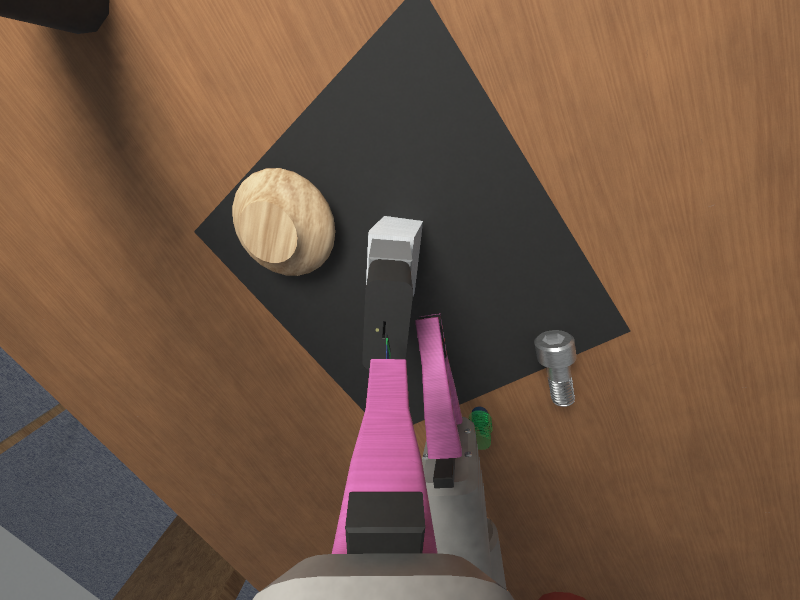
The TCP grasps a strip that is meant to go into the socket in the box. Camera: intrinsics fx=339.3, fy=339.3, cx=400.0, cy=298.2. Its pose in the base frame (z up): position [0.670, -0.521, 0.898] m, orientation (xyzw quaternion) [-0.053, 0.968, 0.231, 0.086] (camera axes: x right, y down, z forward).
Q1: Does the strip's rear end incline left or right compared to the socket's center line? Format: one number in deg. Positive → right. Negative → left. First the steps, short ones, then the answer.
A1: Tip at (388, 341)
10 mm back along its center line: (388, 352)
If it were straight, that would be at (388, 352)
The difference has a component of 0.0 px right
At about 1.98 px/mm, that's 0.0 / 1.98 = 0.0 mm
Its rear end leans asin(0.0 / 10) = 0° that way
Answer: 0

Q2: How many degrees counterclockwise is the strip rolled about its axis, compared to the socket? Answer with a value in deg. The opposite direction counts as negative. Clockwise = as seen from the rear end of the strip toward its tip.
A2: 13

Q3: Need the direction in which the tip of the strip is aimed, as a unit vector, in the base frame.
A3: [0.21, -0.01, -0.98]

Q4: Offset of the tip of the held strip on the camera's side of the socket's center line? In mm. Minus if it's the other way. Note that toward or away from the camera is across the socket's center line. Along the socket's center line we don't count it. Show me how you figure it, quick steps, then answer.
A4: Tip at (388, 341), socket at (384, 330)
Gap along the axis ≈ 10.5 mm
Pushed straight in, it lands at (388, 330)
Its miss has a component of 0.3 px farther from the camera
Scale that way ≈ 1.51 px/mm
Offset = 0.3 / 1.51 = 0.2 mm
Answer: -0.2

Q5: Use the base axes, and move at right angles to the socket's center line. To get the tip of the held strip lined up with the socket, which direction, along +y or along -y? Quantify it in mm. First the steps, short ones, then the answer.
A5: Move right ≈ -2.5 mm, along [-0.98, -0.02, -0.21]
Move farther from the camera ≈ -0.2 mm, along [-0.02, 1.00, -0.01]
y: -2.5 × -0.02 + -0.2 × 1.0 = -0.2 mm
Answer: -y, 0.2 mm

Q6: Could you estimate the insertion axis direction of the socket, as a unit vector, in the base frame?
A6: [0.21, -0.01, -0.98]

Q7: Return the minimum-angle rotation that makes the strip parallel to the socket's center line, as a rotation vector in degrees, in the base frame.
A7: [0, 0, 0]

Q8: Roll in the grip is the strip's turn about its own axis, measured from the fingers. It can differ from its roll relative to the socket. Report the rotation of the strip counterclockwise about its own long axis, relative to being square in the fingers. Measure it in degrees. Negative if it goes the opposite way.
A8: 10
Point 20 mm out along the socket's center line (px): (383, 351)
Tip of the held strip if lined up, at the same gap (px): (383, 341)
